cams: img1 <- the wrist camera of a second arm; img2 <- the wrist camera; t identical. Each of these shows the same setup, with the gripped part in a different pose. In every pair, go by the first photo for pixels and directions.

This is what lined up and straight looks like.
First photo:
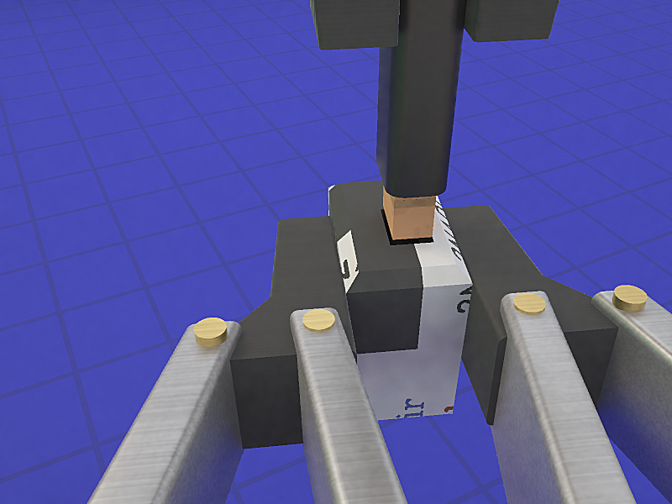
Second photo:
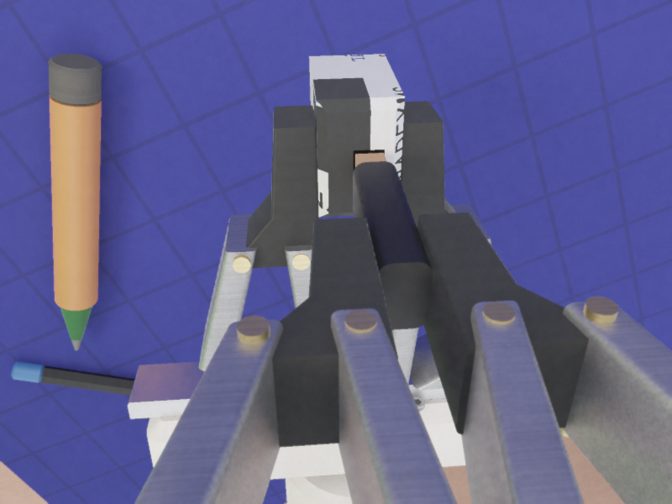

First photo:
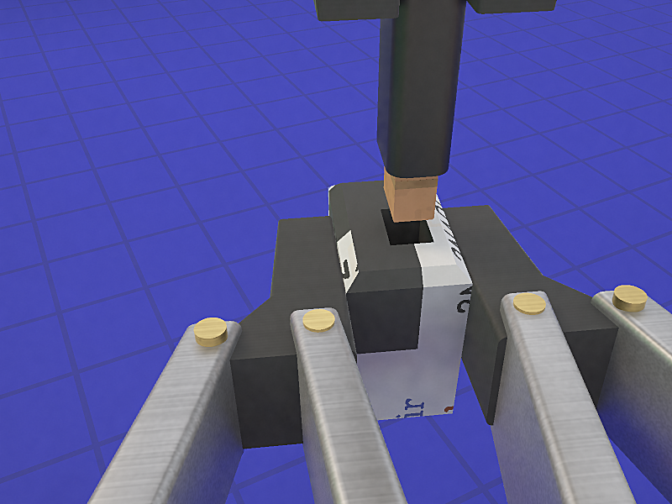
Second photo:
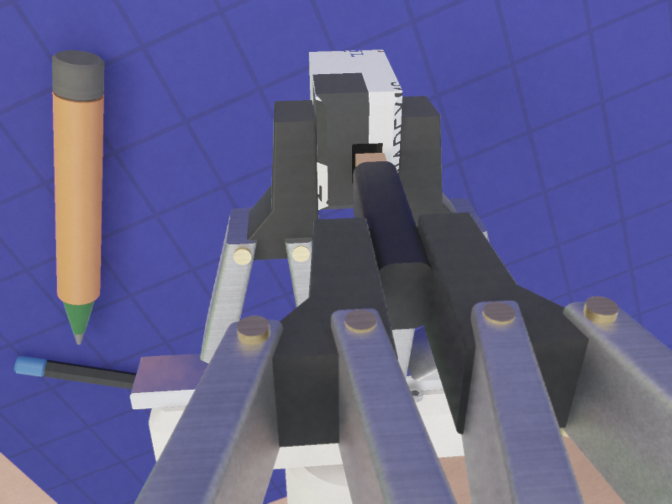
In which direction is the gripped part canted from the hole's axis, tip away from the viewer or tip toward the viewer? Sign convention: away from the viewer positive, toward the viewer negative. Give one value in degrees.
+0.1

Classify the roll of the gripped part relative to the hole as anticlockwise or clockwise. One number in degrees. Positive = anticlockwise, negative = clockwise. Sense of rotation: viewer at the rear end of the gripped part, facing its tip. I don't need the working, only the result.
0.0

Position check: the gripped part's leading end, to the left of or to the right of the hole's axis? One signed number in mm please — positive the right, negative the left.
0

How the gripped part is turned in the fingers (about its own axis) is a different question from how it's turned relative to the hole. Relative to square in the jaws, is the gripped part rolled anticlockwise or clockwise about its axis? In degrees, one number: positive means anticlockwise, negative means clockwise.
0.0

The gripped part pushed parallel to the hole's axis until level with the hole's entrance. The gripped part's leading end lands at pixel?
(406, 225)

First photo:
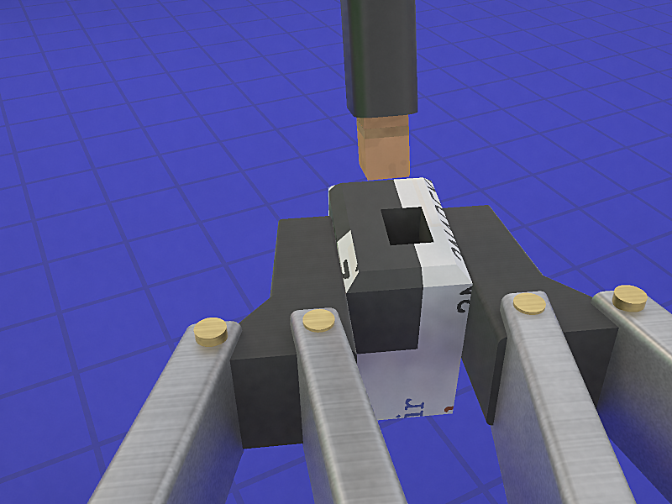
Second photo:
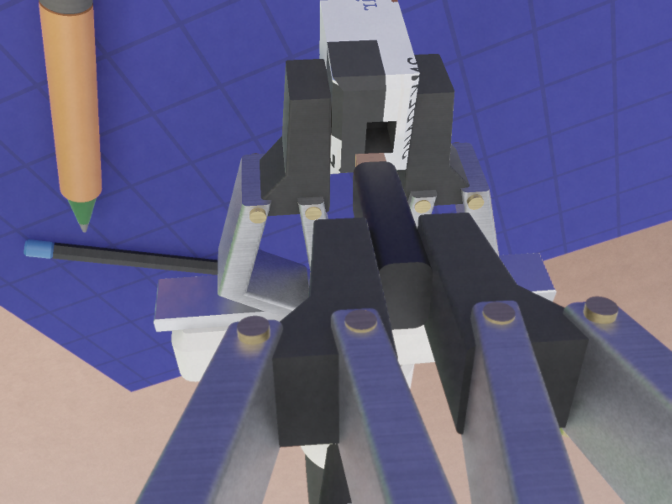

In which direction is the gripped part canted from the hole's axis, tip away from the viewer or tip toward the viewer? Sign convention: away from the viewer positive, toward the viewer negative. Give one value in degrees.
-17.3

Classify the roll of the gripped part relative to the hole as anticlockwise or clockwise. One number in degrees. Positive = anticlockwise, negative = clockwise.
0.0

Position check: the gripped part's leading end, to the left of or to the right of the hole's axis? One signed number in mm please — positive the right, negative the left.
-4

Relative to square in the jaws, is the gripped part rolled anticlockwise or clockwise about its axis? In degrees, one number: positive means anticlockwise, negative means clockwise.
0.0

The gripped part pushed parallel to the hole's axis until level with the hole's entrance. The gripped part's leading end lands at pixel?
(381, 228)

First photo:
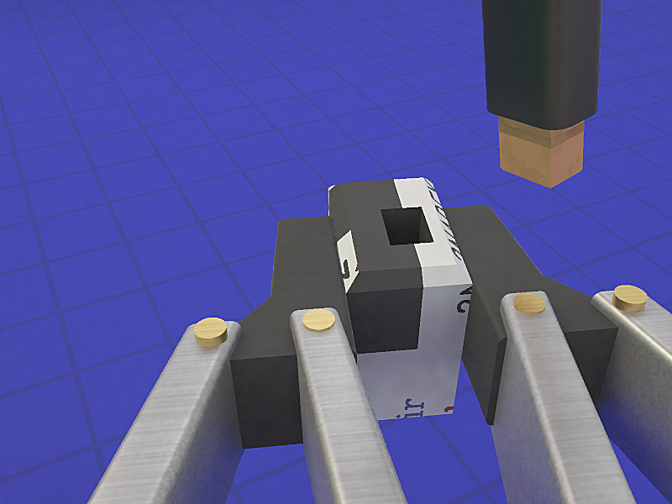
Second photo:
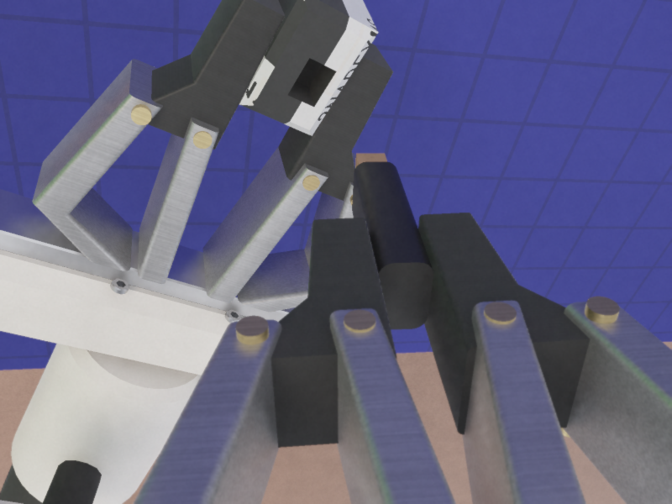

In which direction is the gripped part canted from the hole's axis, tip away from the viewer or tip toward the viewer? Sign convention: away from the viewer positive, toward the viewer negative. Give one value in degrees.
-2.5

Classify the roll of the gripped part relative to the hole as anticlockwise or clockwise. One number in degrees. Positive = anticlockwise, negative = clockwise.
+28.4

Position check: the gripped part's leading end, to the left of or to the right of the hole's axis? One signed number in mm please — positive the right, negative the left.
+20

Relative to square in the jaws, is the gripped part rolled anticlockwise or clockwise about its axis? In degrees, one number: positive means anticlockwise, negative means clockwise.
-2.4

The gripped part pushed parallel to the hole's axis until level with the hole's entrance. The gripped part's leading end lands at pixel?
(524, 246)

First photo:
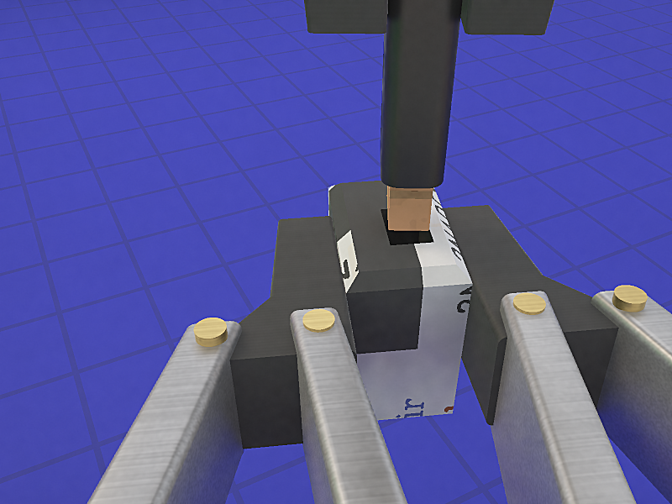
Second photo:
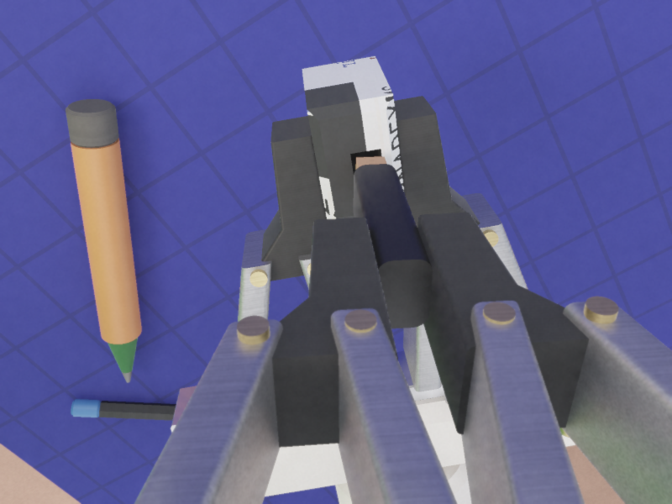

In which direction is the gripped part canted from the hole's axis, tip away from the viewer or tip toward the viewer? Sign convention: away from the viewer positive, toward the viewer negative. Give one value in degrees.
+0.1

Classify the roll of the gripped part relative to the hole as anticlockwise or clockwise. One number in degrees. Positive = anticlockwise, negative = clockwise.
-8.2

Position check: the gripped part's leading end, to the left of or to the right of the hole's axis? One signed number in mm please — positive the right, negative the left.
0

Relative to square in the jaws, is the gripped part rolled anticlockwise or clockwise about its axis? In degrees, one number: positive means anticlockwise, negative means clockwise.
0.0

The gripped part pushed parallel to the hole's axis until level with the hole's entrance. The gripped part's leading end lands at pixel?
(406, 225)

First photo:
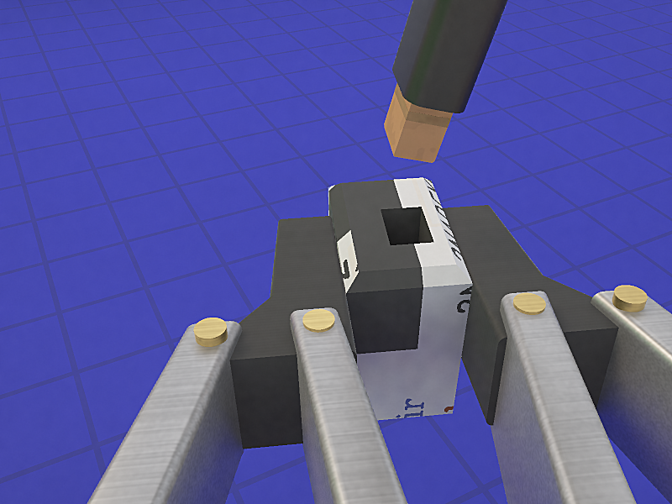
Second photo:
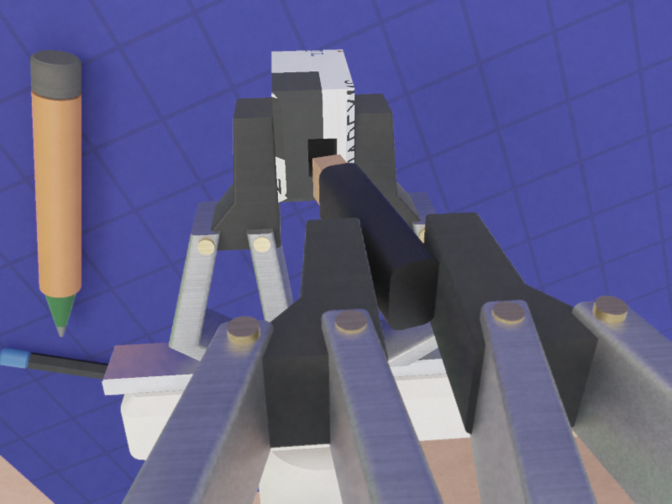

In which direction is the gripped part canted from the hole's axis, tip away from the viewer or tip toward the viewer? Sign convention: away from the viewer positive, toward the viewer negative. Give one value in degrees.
-2.8

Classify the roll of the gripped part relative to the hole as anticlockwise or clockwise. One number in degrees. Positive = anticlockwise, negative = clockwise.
0.0

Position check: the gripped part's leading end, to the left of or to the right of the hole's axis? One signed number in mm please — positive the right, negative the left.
-1

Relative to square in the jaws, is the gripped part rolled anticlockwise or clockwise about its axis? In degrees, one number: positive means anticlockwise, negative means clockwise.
-0.1

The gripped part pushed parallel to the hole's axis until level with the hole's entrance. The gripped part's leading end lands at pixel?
(403, 217)
